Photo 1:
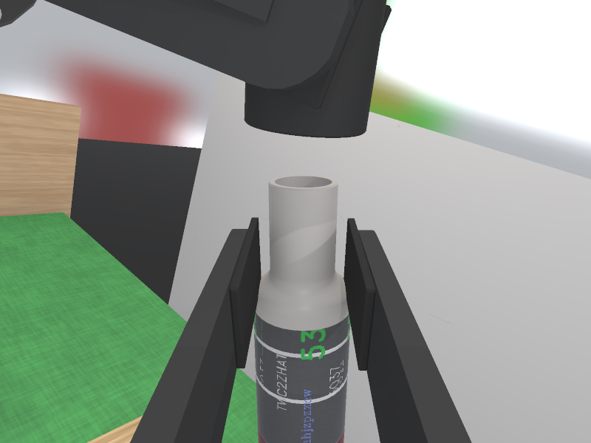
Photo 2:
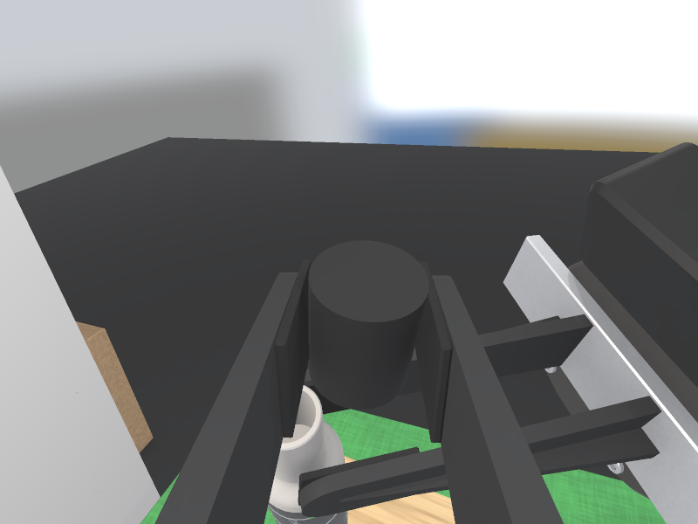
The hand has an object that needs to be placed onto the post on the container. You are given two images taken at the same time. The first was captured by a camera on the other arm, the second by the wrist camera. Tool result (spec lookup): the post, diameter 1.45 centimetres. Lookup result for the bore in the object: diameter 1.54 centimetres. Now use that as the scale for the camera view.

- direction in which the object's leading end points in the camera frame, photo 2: [-0.06, 0.76, 0.64]
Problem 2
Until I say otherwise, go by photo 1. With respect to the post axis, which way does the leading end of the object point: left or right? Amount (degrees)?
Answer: 5° left
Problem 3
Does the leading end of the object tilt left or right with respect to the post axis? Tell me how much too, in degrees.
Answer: 5° left
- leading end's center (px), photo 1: [305, 125]
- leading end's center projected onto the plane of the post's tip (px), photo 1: [304, 199]
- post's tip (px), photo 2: [287, 413]
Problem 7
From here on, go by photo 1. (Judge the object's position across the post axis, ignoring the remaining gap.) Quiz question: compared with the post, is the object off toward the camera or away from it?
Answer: Toward it
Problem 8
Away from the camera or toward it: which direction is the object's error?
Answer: Toward the camera.
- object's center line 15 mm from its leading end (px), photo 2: [364, 312]
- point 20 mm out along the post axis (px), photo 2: [273, 363]
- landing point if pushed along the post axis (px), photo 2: [357, 395]
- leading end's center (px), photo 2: [358, 365]
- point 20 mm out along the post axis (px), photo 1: [304, 78]
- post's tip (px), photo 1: [303, 181]
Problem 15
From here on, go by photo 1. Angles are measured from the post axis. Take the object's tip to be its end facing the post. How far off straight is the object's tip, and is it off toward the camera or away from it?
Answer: 6°, away from the camera
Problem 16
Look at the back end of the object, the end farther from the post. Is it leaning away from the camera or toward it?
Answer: Toward it
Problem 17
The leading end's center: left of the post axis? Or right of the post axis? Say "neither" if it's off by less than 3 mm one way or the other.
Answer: neither
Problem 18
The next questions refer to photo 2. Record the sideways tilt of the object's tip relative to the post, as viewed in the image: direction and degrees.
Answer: Left, 5°
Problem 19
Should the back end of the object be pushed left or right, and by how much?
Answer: Left, 5°
